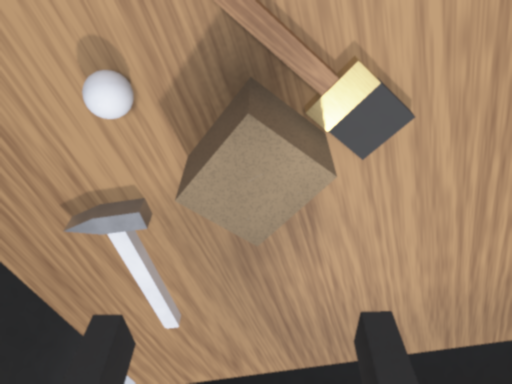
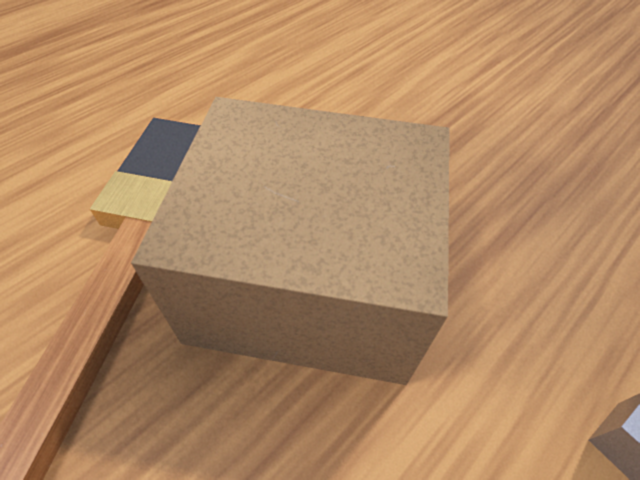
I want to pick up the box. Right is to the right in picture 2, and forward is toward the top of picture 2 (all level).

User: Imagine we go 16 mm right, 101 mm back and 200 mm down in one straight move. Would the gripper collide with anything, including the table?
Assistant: No.
